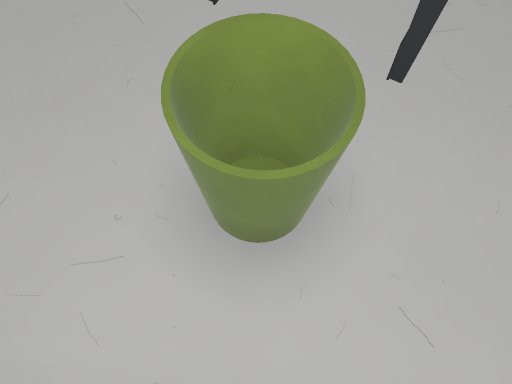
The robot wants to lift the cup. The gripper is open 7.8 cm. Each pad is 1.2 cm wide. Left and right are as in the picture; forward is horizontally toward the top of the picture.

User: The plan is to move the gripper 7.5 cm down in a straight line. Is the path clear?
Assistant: Yes.
